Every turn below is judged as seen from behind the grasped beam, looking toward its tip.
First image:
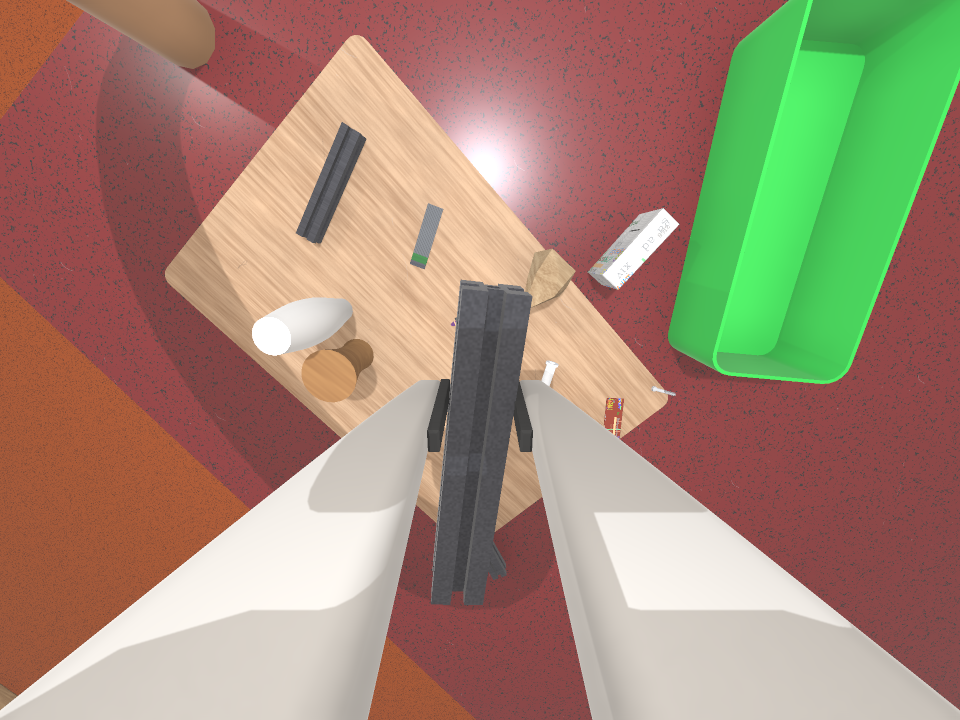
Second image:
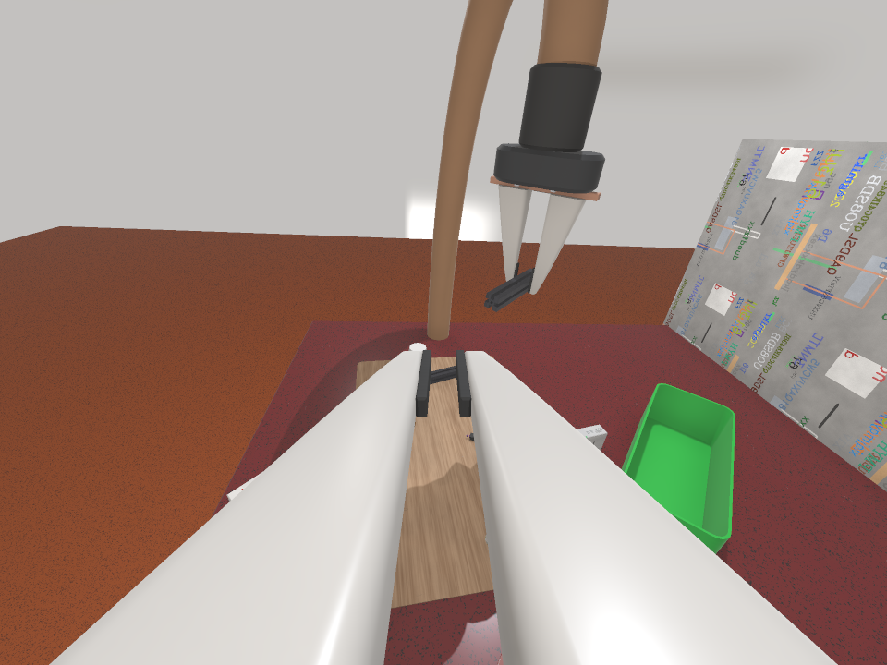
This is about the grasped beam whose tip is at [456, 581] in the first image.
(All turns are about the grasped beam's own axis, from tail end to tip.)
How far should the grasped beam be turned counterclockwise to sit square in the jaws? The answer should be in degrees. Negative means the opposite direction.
-4.5
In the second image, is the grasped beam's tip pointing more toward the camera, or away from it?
Toward
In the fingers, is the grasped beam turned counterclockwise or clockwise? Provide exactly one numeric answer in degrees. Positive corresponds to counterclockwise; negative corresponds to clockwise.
4.5
